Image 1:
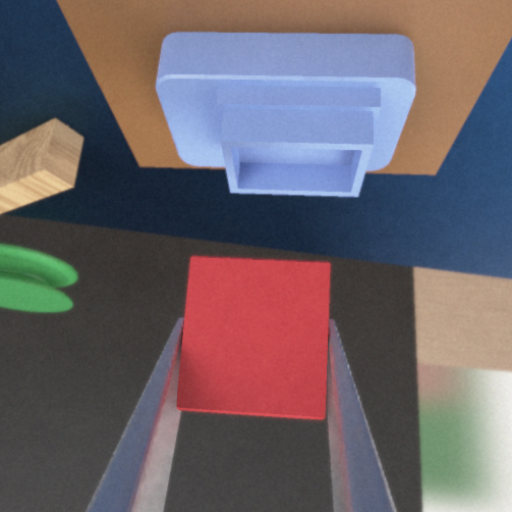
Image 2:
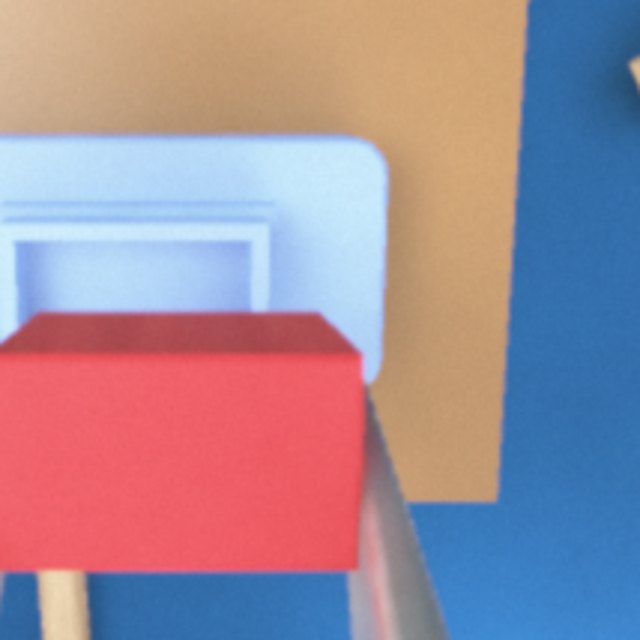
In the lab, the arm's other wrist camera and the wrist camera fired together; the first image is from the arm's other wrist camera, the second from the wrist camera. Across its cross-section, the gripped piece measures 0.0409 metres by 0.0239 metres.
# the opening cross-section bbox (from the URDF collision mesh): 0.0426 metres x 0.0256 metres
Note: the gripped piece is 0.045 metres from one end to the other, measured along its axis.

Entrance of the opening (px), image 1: (294, 171)
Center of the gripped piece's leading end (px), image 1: (261, 269)
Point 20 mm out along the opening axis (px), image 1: (292, 222)
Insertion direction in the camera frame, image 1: [0.06, -0.95, 0.30]
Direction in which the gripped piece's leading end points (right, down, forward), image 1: [0.06, -0.98, 0.21]
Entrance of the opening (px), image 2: (133, 311)
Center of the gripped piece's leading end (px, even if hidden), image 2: (179, 391)
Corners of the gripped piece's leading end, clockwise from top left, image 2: (44, 315), (314, 315), (312, 466), (47, 466)
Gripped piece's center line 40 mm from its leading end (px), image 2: (174, 455)
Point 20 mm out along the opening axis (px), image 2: (126, 335)
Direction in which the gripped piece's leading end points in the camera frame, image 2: [0.01, -0.13, 0.99]
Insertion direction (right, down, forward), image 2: [0.01, -0.22, 0.98]
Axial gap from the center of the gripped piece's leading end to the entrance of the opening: 0.0390 m
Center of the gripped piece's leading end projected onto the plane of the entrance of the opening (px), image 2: (183, 334)
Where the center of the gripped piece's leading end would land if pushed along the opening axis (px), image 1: (268, 163)
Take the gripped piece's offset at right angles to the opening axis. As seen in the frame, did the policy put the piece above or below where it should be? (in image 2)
Below
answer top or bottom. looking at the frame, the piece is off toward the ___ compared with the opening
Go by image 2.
bottom
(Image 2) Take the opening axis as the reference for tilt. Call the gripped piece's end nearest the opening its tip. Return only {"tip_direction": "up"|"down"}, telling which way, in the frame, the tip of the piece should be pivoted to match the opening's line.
{"tip_direction": "up"}
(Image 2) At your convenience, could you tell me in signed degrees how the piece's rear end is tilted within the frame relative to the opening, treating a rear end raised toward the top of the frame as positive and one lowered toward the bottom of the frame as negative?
+5.0°
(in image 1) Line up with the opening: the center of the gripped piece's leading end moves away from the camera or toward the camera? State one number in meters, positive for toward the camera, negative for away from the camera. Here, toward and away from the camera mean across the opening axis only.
-0.0040
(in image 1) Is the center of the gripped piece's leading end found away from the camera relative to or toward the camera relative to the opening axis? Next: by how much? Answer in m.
Toward, 0.0040 m
